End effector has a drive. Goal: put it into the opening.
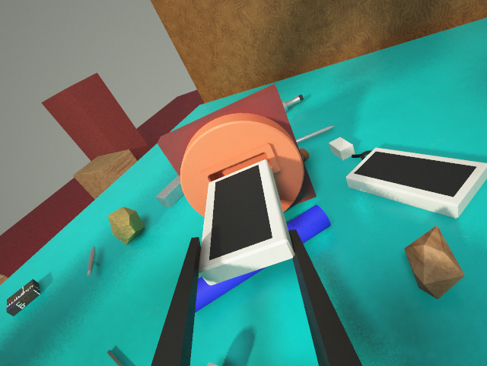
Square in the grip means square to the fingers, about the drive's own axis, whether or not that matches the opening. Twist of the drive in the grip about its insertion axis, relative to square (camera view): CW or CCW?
CCW
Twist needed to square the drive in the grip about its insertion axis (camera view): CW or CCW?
CW
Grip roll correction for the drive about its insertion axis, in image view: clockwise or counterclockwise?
clockwise
